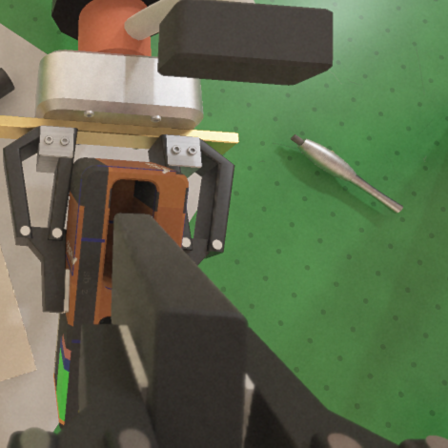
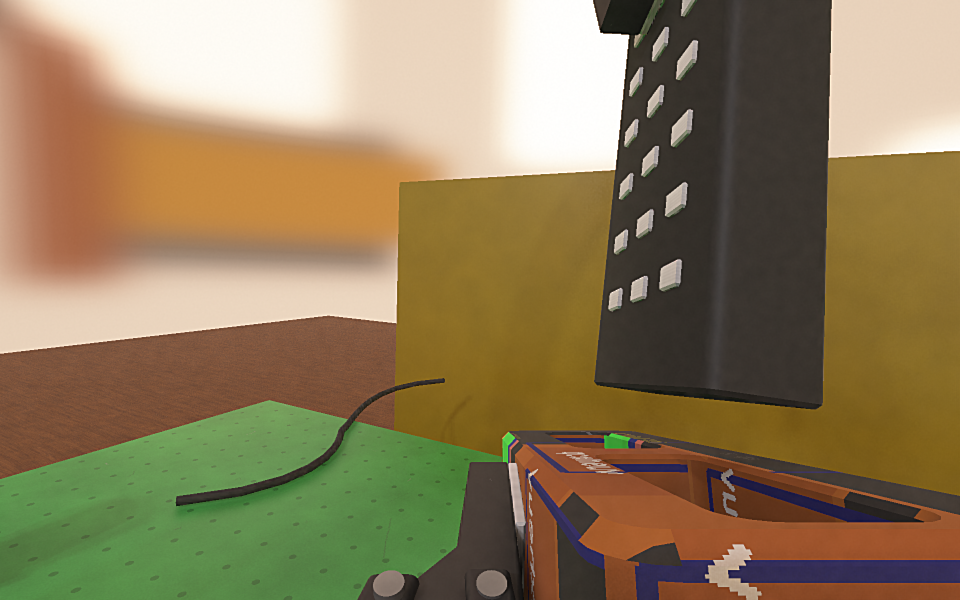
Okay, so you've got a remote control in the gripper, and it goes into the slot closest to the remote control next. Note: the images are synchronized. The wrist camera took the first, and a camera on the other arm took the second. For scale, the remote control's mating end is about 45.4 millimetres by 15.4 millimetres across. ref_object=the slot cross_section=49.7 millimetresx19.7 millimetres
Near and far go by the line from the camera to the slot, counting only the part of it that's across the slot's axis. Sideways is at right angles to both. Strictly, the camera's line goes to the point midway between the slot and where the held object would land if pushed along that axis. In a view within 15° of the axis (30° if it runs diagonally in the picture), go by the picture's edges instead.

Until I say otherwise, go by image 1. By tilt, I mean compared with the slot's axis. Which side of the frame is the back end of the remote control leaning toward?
Left

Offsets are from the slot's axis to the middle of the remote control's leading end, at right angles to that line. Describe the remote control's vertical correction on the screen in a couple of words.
Move it up

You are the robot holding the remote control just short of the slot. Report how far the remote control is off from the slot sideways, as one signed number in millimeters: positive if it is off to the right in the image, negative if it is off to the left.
-1.9 mm

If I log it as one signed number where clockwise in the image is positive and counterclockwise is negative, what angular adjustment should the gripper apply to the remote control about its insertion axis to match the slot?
3°

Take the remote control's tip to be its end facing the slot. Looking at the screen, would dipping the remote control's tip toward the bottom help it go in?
No

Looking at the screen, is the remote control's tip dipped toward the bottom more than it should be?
Yes
